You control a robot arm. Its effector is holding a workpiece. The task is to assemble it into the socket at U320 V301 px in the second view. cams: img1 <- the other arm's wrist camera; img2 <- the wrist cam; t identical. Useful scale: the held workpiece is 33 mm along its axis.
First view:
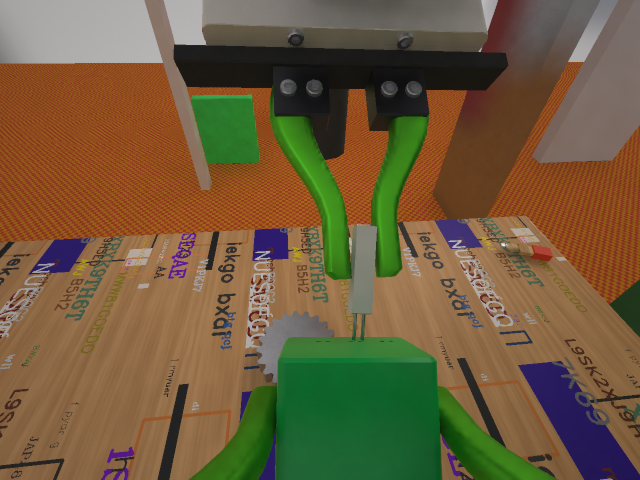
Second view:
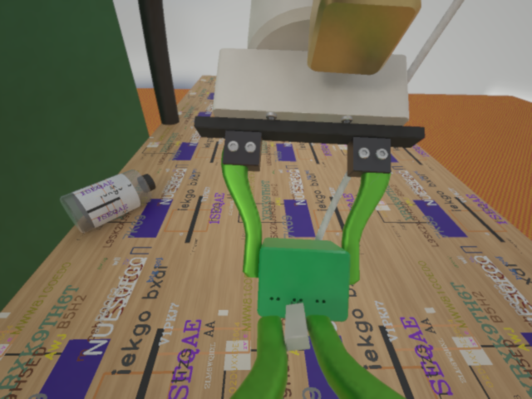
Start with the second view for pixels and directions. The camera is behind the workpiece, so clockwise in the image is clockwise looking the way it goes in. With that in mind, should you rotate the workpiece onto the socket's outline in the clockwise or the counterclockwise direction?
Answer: Rotate it in the clockwise direction.
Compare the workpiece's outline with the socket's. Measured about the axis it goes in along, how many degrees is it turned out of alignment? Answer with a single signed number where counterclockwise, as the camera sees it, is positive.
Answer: +12 degrees
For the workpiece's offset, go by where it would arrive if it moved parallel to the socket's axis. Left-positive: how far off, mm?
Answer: 9.4 mm
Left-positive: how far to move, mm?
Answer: -9.4 mm
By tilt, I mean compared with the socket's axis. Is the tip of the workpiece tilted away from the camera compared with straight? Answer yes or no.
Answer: yes
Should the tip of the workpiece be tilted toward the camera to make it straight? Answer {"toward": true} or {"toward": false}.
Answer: {"toward": true}
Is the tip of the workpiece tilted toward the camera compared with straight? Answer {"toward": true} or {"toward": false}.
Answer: {"toward": false}
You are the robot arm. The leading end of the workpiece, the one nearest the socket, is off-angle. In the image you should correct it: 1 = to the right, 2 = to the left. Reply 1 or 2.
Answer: 2
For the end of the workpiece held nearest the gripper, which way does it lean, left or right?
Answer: left
